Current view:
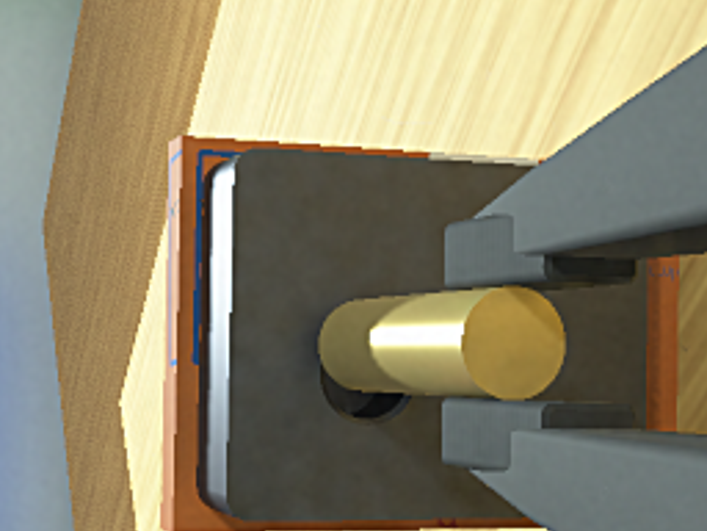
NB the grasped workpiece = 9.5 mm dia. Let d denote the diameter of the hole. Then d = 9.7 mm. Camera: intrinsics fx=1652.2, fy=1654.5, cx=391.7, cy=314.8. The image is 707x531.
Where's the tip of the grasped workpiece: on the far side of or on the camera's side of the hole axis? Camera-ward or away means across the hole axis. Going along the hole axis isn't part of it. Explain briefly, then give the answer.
Leading end at (362, 345), hole at (369, 373)
Gap along the axis ≈ 3.2 mm
Pushed straight in, it lands at (352, 345)
Its miss has a component of 17.0 px towards the camera
Scale that way ≈ 8.88 px/mm
Offset = 17.0 / 8.88 = 1.9 mm
Answer: Camera's side
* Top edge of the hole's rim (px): (369, 328)
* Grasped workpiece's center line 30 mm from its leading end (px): (475, 343)
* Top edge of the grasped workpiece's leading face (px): (362, 299)
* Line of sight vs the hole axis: 19°
